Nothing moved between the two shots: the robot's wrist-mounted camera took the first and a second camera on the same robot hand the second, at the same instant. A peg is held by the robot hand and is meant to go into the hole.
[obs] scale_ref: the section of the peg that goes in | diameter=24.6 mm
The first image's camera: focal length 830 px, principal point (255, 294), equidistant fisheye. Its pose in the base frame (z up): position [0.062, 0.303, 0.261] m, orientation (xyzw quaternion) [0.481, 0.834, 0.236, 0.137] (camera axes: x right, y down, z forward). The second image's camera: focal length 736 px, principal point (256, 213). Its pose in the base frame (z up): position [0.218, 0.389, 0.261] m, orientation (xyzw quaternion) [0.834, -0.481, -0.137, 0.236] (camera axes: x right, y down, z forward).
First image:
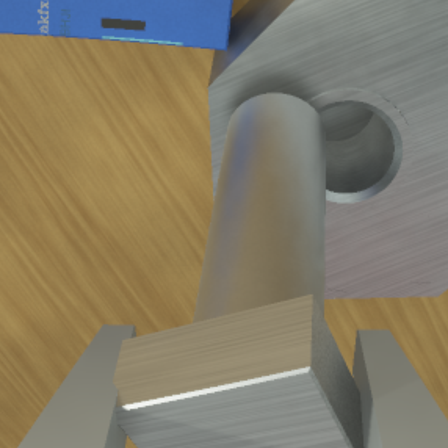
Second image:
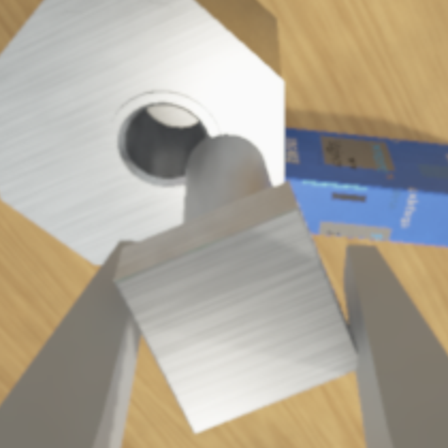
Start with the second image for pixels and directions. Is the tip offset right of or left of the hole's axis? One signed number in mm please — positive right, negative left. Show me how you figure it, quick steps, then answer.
Tip at (227, 172), hole at (165, 146)
Gap along the axis ≈ 4.9 mm
Pushed straight in, it lands at (227, 165)
Its miss has a component of 64.8 px right
Scale that way ≈ 3.31 px/mm
Offset = 64.8 / 3.31 = 19.6 mm
Answer: +19.6

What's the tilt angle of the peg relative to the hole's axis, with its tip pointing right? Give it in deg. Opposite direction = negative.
-2

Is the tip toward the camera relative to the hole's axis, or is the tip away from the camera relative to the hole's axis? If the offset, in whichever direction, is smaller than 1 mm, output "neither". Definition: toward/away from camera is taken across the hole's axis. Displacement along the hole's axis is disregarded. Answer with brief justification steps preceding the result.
The second image: tip at (227, 172), hole at (165, 146)
The first image: tip at (276, 135), hole at (348, 153)
Let g be the gap along the axis, d the offset away from the second image's camera, and s the offset to the right in the second image
s ≈ 19.6 mm
In the second image it looks 3.3 mm out along the axis: 0.46 g + 0.88 d - 0.08 s = 3.3
In the first image it looks -8.8 mm out along the axis: 0.39 g - 0.82 d - 0.41 s = -8.8
Solving: g = 4.6 mm, d = 3.1 mm
Answer: Away

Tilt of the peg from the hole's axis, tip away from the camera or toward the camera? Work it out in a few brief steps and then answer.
Tip at (227, 172)
50 mm back along its center line: (233, 233)
If it were straight, that would be at (220, 271)
The difference has a component of 37.0 px toward the camera
At about 3.45 px/mm, that's 37.0 / 3.45 = 10.7 mm
Its rear end leans asin(10.7 / 50) = 12° that way, so its tip points away from the camera
Answer: Away

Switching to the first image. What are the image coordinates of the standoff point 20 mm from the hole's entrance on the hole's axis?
(356, 184)

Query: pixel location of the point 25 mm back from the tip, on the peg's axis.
(270, 195)

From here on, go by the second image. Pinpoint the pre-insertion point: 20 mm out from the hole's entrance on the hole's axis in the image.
(157, 178)

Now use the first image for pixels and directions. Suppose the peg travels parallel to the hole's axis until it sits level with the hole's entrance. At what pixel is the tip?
(275, 129)
